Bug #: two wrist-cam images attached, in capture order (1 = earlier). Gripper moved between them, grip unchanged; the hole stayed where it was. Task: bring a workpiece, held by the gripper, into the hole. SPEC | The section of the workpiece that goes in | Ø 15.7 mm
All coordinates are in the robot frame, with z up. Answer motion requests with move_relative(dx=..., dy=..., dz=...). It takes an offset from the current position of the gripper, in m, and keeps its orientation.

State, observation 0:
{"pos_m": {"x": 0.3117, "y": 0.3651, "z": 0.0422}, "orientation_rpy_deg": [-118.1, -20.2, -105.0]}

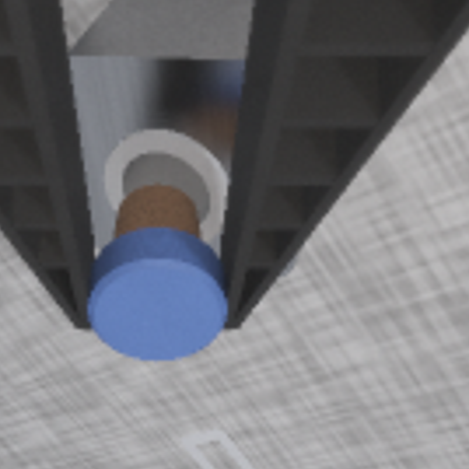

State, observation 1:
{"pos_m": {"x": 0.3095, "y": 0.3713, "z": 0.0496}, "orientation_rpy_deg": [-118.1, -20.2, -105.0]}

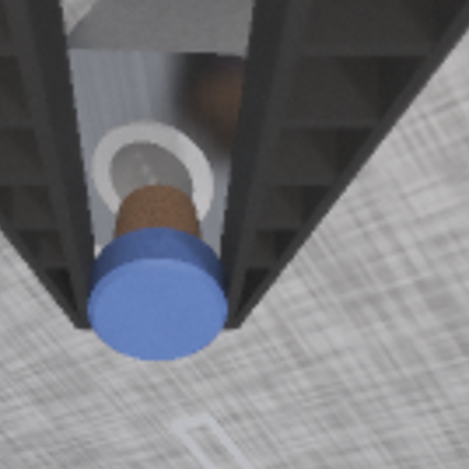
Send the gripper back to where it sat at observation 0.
move_relative(dx=0.0022, dy=-0.0062, dz=-0.0074)

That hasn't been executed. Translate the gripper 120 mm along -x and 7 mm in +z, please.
move_relative(dx=-0.1200, dy=0.0000, dz=0.0070)

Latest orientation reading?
[-118.1, -20.2, -105.0]
